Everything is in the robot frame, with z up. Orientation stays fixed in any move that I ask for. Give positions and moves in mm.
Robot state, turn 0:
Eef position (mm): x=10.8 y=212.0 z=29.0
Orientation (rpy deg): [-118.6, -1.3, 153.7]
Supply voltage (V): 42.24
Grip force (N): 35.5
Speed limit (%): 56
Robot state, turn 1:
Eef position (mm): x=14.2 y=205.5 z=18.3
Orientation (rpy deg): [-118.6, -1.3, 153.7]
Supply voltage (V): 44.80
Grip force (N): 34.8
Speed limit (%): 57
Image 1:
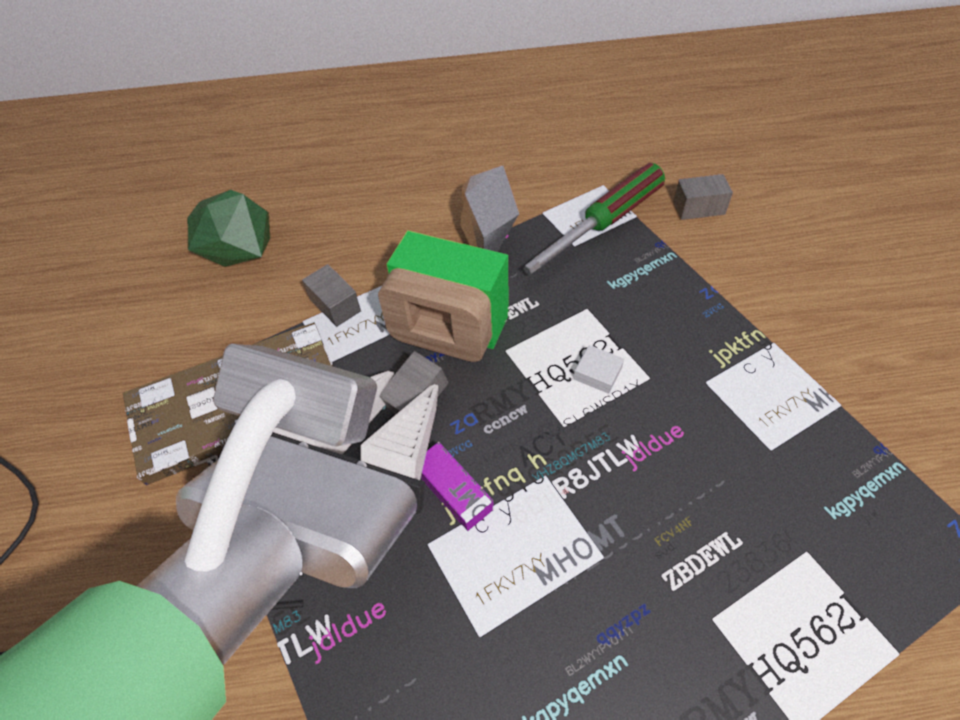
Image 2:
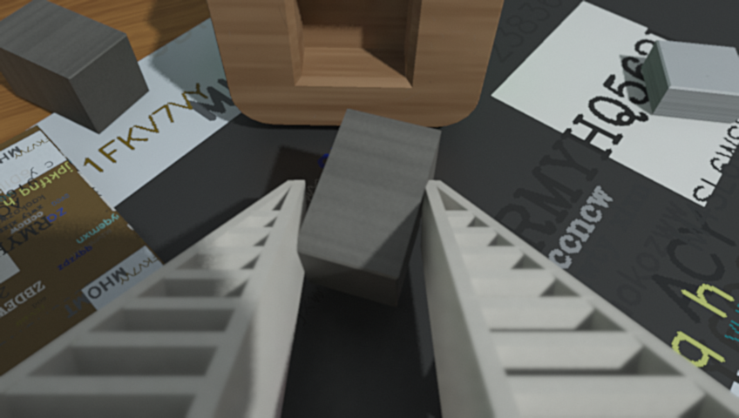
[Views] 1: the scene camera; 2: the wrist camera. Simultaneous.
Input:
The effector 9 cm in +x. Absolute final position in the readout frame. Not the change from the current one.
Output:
x=104.2 y=205.5 z=18.3

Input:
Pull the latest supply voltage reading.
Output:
44.80 V
